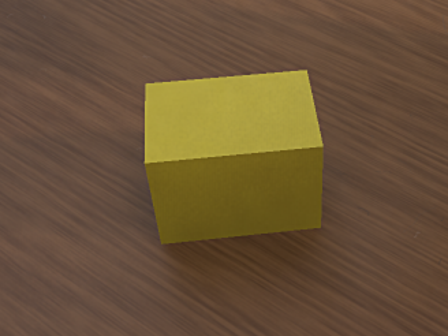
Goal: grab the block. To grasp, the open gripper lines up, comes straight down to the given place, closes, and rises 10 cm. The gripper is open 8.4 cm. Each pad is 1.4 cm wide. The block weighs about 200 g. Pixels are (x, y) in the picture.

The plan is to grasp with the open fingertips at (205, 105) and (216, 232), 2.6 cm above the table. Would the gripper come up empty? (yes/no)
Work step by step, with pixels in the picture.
Way in: clear.
The fingers overlap it by 3.0 cm from their tips.
Width at the pads: 5.1 cm
Once gripped, the pads press on it head-on.
Weight: about 200 g
Center of mass: (234, 156), 1.1 cm horizontally from the middle of where it's gripped
The pads can hold that.
Answer: no
